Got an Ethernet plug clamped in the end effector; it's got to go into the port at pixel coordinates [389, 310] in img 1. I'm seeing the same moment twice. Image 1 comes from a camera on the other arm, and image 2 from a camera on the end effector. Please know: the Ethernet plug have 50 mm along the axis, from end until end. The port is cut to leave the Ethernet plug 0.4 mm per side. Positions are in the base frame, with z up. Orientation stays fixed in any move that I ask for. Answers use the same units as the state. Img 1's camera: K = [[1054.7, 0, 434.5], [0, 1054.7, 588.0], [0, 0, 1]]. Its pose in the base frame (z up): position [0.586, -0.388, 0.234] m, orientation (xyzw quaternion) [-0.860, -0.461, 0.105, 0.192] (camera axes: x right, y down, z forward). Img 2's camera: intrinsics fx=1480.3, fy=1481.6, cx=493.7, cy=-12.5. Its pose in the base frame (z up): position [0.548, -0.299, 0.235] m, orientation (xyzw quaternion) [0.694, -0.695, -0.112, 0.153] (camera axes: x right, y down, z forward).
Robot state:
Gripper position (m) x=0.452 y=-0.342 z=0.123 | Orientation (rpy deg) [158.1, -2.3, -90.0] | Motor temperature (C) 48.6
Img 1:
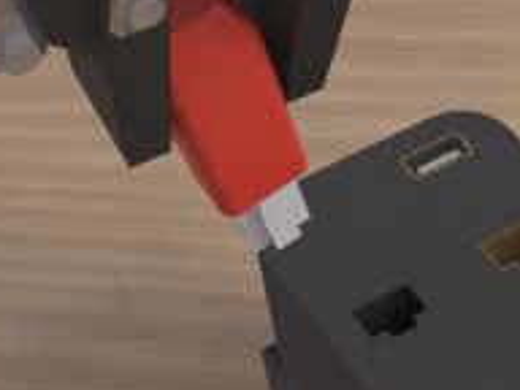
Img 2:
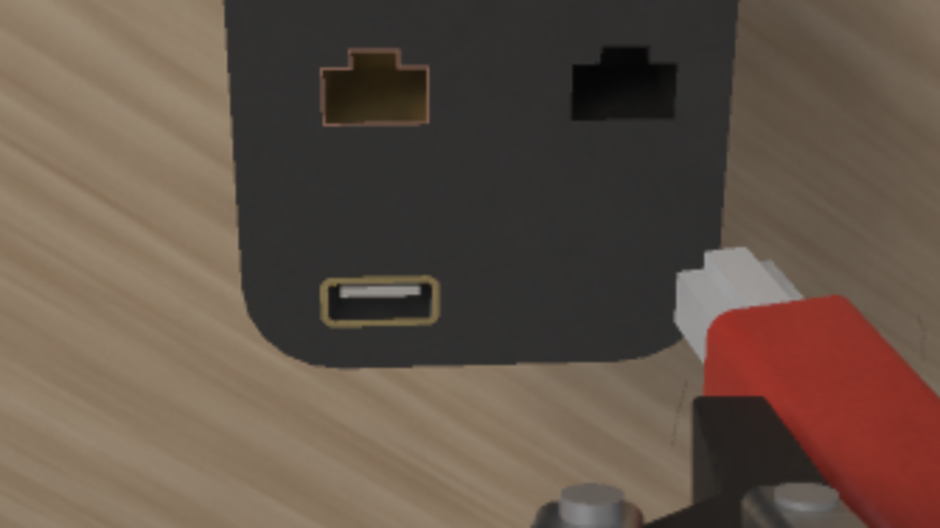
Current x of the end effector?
0.452 m
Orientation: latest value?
[158.1, -2.3, -90.0]
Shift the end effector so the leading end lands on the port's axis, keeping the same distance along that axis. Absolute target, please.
x=0.473 y=-0.331 z=0.123
